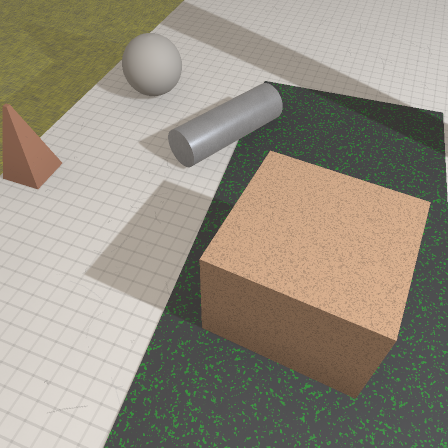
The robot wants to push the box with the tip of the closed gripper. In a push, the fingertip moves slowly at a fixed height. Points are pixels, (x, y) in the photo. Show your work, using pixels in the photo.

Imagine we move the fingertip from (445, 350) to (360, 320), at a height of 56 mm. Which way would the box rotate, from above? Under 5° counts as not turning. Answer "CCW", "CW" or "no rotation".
Center of mass: (310, 268)
Looking along the push, its line passes 35 mm left of the center of mass.
Pushing on the left turns it clockwise.
Answer: CW
